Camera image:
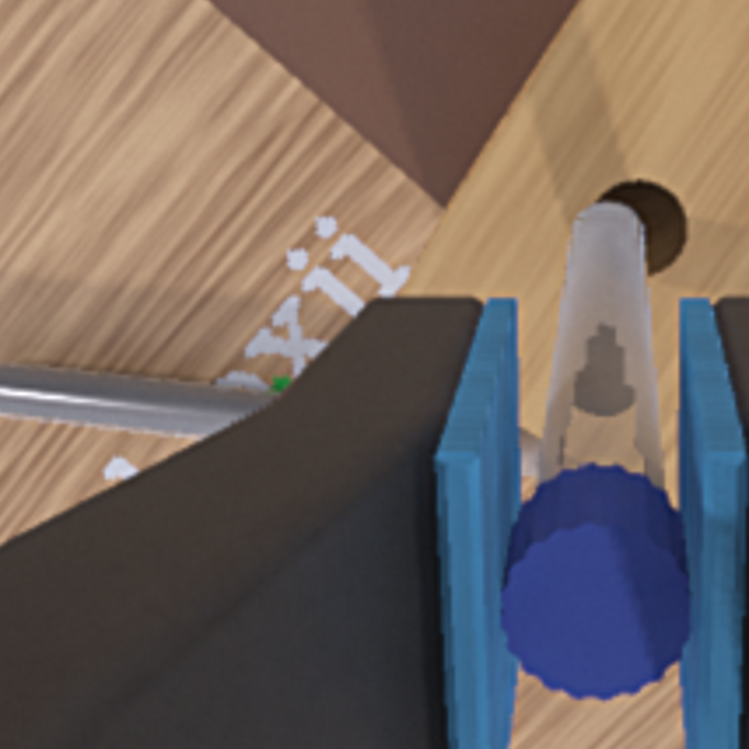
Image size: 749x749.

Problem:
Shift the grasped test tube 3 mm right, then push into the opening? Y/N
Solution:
Yes. It's already straight, so go ahead.

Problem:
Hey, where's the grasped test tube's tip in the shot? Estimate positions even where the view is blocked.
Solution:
[607, 236]

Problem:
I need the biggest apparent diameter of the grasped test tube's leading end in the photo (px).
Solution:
66 px

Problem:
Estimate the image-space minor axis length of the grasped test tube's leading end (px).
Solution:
64 px

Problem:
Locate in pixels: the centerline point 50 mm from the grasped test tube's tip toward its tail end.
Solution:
[603, 360]

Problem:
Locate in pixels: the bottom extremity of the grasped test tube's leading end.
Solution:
[607, 268]

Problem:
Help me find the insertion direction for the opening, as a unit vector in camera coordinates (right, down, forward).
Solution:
[0.01, -0.33, 0.94]

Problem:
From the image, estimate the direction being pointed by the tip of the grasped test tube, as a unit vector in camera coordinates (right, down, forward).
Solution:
[0.00, -0.31, 0.95]

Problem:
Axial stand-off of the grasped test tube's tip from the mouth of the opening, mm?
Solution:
Unclear from nearly end-on: about 0 to 7 mm. A side view would help.

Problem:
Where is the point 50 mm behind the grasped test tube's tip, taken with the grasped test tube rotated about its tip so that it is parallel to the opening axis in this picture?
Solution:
[598, 370]

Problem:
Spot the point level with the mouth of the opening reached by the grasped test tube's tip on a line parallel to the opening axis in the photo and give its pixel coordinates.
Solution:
[607, 235]
